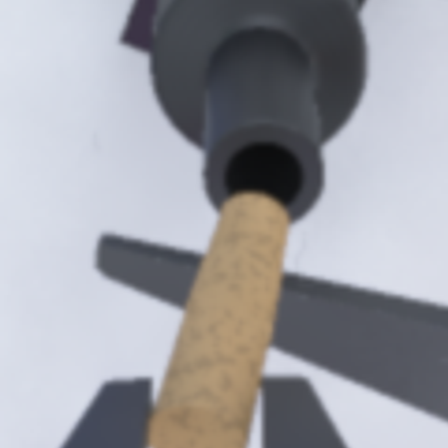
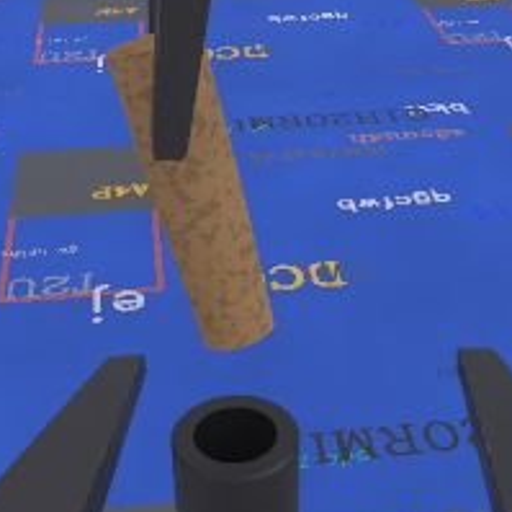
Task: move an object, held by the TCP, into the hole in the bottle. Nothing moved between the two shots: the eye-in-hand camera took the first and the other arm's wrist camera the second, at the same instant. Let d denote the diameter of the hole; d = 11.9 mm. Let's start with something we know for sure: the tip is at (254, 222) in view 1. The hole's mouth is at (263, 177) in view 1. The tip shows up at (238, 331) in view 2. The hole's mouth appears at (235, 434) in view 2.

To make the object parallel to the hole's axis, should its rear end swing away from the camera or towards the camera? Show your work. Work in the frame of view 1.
Tip at (254, 222)
30 mm back along its center line: (213, 377)
If it were straight, that would be at (257, 336)
The difference has a component of 45.6 px away from the camera
At about 7.04 px/mm, that's 45.6 / 7.04 = 6.5 mm
Its rear end leans asin(6.5 / 30) = 13° that way, so its tip points towards the camera
Answer: towards
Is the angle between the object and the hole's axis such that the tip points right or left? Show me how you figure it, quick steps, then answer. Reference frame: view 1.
Tip at (254, 222)
30 mm back along its center line: (213, 377)
If it were straight, that would be at (257, 336)
The difference has a component of 46.5 px left
At about 8.29 px/mm, that's 46.5 / 8.29 = 5.6 mm
Its rear end leans asin(5.6 / 30) = 11° that way, so its tip points right
Answer: right
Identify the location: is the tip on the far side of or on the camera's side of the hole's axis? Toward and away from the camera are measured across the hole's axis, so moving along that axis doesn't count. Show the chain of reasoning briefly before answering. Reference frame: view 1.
View 1: tip at (254, 222), hole at (263, 177)
View 2: tip at (238, 331), hole at (235, 434)
Let g be the gap along the axis, d the offset away from view 1's camera, and s the offset to the right in view 1
s ≈ -1.6 mm
In view 1 it looks 6.1 mm out along the axis: 0.43 g + 0.91 d + 0.01 s = 6.1
In view 2 it looks 13.6 mm out along the axis: 0.76 g - 0.06 d - 0.65 s = 13.6
Solving: g = 16.4 mm, d = -1.0 mm
Answer: camera's side
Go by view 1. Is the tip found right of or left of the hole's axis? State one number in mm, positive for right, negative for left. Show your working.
Tip at (254, 222), hole at (263, 177)
Gap along the axis ≈ 16.5 mm
Pushed straight in, it lands at (253, 172)
Its miss has a component of 10.6 px left
Scale that way ≈ 6.75 px/mm
Offset = 10.6 / 6.75 = 1.6 mm
Answer: -1.6
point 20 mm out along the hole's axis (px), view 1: (266, 240)
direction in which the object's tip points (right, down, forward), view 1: [0.18, -0.63, 0.75]
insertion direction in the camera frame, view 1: [0.01, -0.45, 0.89]
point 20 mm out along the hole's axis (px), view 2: (231, 317)
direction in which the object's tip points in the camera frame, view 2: [0.23, 0.90, 0.36]
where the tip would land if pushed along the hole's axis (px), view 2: (241, 426)
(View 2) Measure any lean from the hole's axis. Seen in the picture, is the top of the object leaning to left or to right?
left
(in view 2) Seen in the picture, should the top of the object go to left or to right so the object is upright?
right
